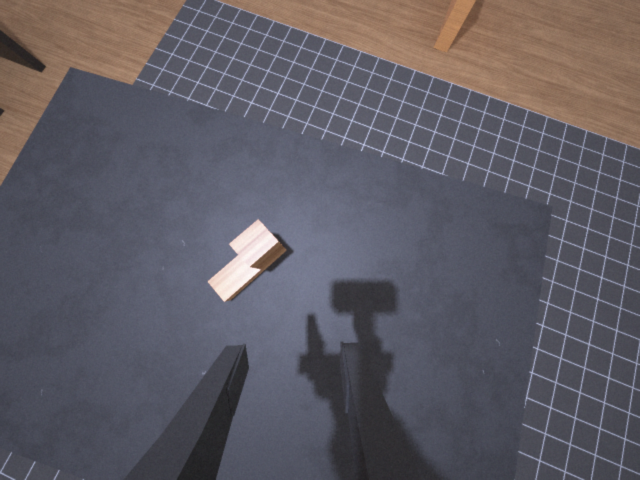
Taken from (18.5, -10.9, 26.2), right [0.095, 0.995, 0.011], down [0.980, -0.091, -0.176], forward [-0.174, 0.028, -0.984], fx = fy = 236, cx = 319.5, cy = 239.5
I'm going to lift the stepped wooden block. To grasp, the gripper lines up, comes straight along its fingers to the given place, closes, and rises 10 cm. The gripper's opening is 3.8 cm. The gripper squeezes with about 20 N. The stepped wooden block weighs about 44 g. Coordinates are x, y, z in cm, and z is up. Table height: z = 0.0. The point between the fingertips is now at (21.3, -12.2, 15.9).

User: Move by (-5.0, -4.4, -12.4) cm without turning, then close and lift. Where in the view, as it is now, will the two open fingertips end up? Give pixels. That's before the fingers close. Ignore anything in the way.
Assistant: (237, 265) and (277, 264)

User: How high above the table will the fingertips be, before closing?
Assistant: 3.5 cm

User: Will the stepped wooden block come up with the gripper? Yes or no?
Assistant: No
